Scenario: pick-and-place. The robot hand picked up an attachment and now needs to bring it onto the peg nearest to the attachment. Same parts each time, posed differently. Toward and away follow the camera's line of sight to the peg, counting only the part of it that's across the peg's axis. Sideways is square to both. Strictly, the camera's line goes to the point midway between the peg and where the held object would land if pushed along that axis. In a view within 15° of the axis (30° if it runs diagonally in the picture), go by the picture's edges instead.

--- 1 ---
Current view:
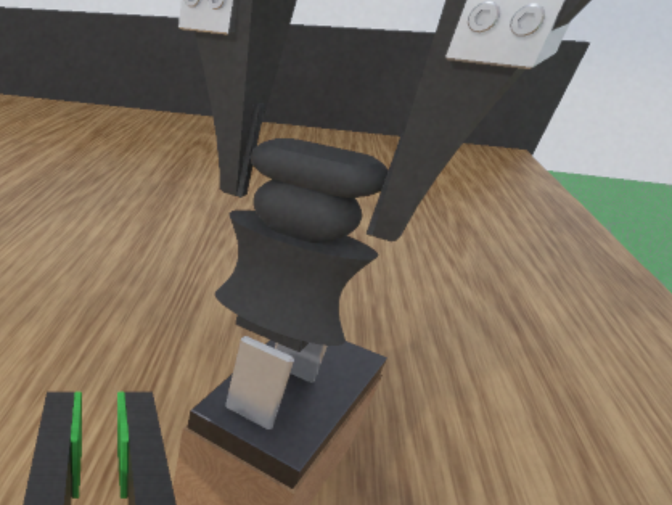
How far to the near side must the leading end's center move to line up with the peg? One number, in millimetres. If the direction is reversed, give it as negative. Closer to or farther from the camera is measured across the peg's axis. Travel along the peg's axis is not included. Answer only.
0.0
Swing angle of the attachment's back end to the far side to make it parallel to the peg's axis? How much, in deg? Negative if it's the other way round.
0

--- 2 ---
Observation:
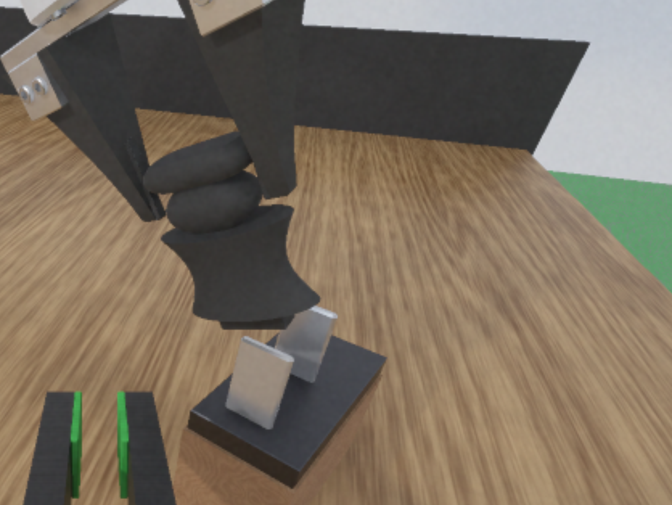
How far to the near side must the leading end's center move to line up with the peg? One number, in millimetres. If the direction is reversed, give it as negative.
-3.5
